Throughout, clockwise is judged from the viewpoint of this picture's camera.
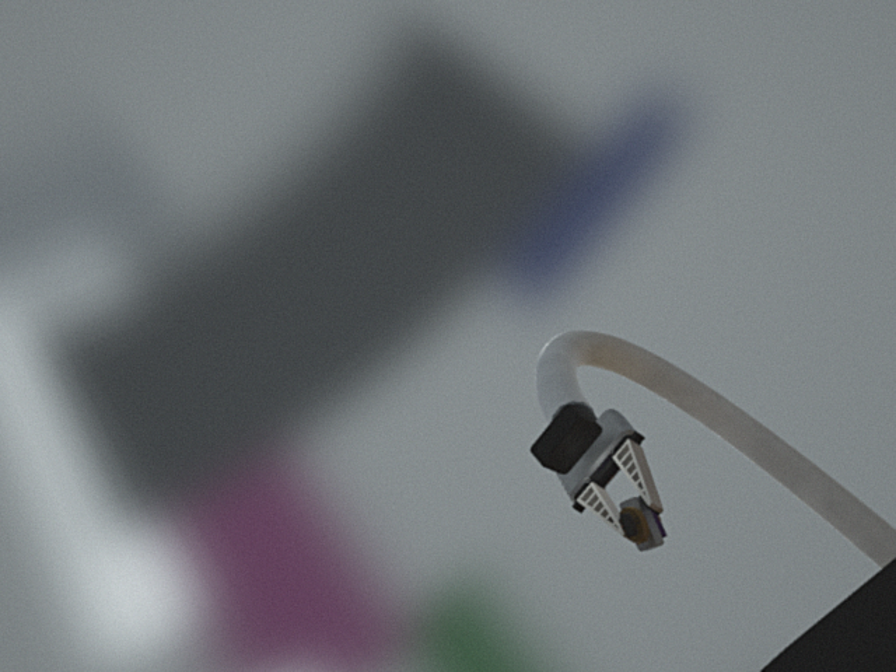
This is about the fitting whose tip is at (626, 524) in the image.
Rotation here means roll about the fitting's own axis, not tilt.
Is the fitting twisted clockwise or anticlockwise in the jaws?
clockwise
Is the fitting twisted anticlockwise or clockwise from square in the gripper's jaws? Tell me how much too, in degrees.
clockwise, 24°
